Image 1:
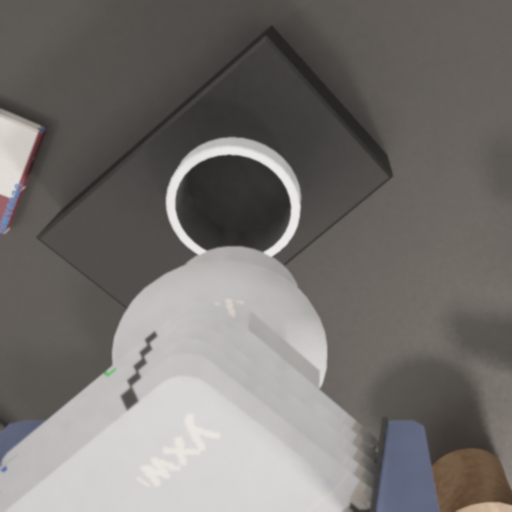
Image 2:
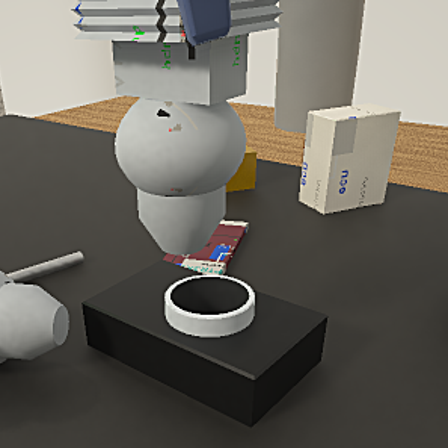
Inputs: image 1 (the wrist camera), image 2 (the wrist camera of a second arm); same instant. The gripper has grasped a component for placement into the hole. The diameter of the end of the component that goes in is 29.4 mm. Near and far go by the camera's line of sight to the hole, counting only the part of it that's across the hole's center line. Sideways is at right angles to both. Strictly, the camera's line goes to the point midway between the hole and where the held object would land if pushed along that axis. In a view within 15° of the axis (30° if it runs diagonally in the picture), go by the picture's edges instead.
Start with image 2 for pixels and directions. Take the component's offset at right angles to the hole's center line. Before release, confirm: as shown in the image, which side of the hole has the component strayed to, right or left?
Left
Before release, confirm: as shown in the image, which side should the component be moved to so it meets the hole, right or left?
Right
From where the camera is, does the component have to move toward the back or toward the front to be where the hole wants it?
back
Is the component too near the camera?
Yes
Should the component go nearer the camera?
No
